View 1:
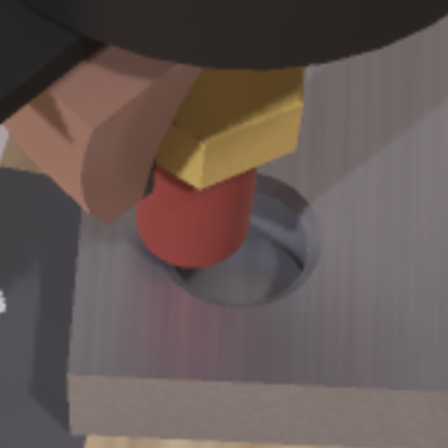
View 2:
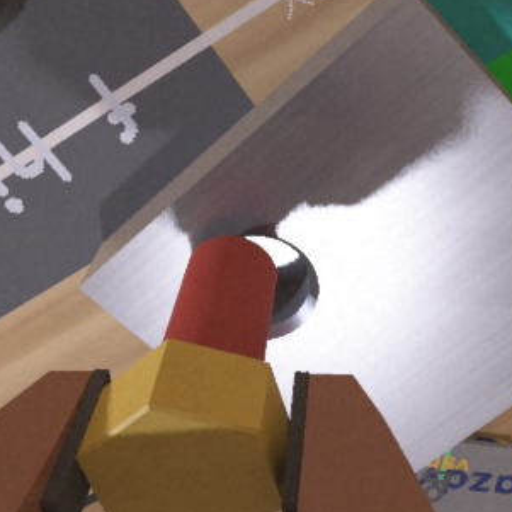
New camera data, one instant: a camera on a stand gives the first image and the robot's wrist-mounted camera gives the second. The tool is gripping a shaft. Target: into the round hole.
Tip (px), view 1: (192, 218)
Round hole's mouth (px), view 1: (239, 238)
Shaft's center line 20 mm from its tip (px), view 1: (200, 144)
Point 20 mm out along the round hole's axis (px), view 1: (241, 154)
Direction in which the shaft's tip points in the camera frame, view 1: [-0.02, 0.47, 0.88]
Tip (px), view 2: (232, 272)
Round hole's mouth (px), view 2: (256, 288)
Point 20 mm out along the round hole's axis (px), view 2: (244, 358)
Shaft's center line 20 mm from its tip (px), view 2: (213, 353)
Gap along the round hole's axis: 3 mm
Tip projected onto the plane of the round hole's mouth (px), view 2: (234, 262)
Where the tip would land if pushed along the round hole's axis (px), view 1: (192, 231)
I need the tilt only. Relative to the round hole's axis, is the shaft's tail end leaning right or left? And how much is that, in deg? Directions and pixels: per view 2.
0 degrees
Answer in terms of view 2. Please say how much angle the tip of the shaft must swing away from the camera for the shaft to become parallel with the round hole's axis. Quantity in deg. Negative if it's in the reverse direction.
6
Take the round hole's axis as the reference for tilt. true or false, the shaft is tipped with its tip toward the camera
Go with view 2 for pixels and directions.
true
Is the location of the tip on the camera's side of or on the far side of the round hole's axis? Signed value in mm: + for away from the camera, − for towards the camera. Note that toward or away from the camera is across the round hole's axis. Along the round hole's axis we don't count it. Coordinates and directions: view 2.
-5
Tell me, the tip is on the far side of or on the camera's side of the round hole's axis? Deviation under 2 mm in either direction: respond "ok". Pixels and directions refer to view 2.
Camera's side
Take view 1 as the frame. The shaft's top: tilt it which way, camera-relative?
Away from the camera.
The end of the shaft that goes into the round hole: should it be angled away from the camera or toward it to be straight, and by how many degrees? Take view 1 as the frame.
Toward the camera, 5°
